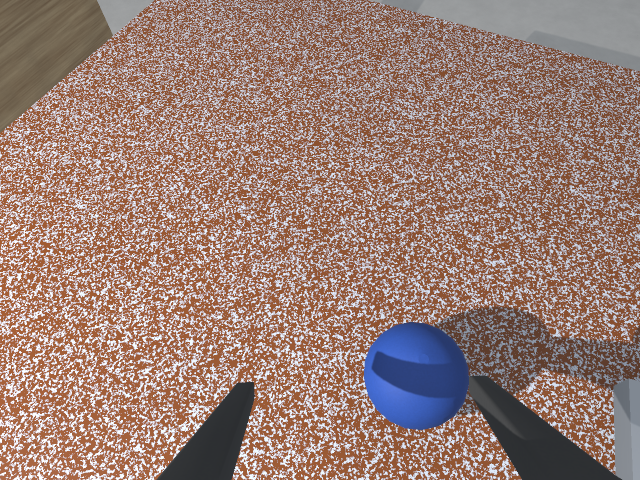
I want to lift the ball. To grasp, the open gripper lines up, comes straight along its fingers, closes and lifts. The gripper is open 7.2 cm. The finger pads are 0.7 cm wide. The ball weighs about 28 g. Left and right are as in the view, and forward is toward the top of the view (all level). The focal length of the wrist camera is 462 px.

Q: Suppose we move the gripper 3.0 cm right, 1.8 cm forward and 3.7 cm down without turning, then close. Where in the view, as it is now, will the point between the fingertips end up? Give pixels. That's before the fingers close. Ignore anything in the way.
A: (426, 366)

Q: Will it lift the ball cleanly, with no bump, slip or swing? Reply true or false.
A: true
